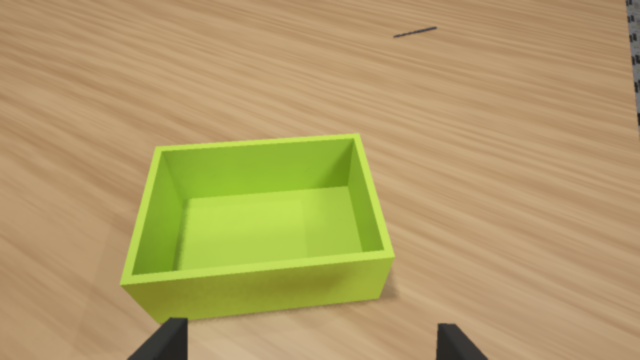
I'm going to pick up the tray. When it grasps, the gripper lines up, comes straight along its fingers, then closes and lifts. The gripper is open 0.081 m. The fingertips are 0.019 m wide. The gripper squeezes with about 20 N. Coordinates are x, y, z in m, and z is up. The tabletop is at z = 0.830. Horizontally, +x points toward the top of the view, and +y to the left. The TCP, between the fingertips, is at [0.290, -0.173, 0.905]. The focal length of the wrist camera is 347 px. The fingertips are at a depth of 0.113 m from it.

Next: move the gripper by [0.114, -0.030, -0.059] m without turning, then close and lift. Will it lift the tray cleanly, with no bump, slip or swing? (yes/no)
yes

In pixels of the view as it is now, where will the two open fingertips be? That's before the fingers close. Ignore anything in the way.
[298, 190] and [419, 193]

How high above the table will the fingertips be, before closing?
0.016 m
